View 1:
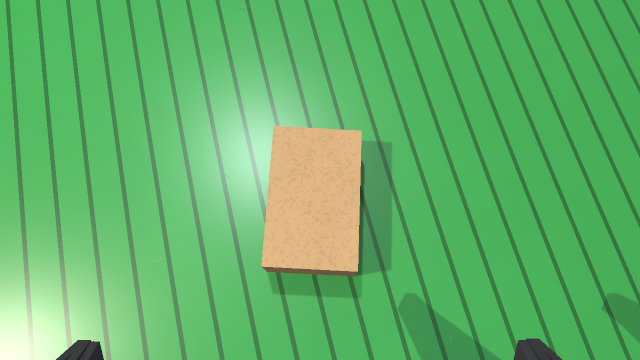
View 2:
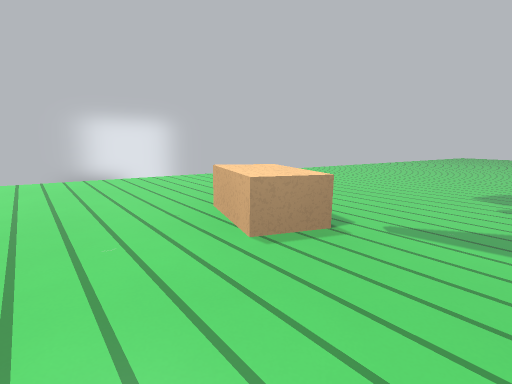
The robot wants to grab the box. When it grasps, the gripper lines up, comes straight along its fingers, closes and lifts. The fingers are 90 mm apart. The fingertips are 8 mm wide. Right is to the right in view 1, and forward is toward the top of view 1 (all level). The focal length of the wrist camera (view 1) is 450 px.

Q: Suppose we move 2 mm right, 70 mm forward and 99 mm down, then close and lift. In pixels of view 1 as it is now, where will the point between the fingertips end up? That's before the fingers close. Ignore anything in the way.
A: (315, 178)

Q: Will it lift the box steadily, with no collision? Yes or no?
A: No

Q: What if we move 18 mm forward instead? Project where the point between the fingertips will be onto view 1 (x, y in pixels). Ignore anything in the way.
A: (311, 272)

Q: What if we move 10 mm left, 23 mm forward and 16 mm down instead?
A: (274, 256)

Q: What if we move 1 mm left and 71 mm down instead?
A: (307, 337)
